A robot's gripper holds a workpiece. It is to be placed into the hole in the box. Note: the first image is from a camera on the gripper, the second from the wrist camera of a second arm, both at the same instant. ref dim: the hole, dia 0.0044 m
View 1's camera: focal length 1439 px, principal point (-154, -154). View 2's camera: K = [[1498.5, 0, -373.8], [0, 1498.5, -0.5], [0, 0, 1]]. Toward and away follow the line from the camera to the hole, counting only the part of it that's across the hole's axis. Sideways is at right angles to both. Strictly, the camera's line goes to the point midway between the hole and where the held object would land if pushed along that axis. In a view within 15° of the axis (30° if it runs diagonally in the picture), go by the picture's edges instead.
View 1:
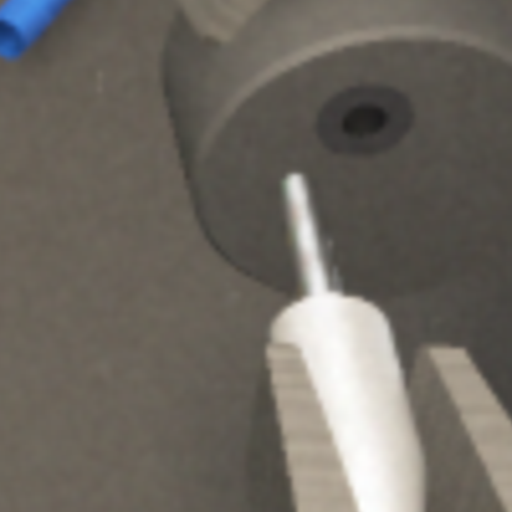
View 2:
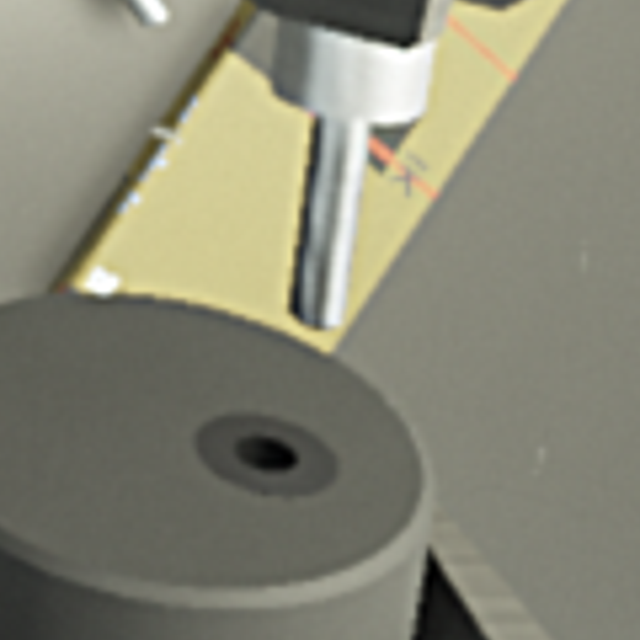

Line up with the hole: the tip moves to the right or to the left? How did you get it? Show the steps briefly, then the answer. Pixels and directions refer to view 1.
Tip at (296, 185), hole at (364, 121)
Gap along the axis ≈ 6.9 mm
Pushed straight in, it lands at (279, 137)
Its miss has a component of 85.0 px to the left
Scale that way ≈ 10.02 px/mm
Offset = 85.0 / 10.02 = 8.5 mm
=> Right

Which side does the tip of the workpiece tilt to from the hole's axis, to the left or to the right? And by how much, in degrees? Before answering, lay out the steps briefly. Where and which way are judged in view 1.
Tip at (296, 185)
30 mm back along its center line: (356, 455)
If it were straight, that would be at (387, 447)
The difference has a component of 31.7 px to the left
At about 12.57 px/mm, that's 31.7 / 12.57 = 2.5 mm
Its tail end leans asin(2.5 / 30) = 5° that way, so its tip points to the right
=> Right, 5°

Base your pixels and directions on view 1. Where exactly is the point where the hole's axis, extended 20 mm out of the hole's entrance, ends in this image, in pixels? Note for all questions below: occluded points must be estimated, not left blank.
(427, 270)

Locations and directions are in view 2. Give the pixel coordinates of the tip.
(313, 321)

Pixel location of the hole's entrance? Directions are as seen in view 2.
(265, 453)

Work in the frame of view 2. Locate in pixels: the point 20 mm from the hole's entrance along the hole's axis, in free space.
(295, 211)

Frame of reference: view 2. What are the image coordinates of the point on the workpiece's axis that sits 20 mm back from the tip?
(348, 71)

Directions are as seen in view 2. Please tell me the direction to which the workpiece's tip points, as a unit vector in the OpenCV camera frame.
[0.00, 0.96, 0.27]

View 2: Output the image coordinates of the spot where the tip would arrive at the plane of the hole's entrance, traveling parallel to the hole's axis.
(303, 399)
